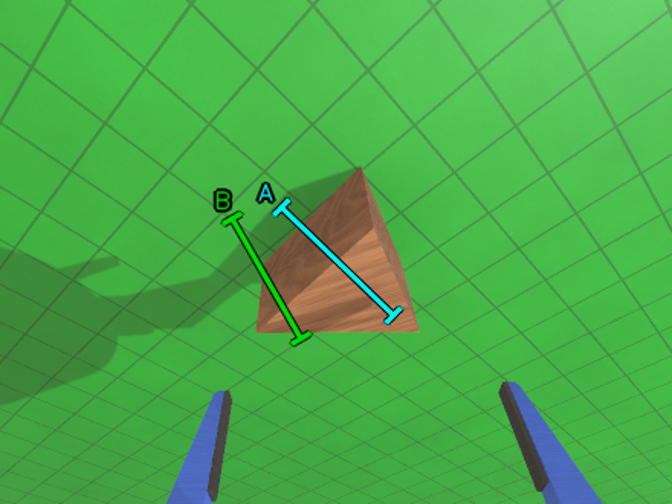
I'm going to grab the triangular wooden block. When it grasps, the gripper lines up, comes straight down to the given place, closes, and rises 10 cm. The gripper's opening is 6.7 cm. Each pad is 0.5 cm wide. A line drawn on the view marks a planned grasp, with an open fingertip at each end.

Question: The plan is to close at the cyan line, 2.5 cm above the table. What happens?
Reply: It's held firmly, and lifts cleanly.
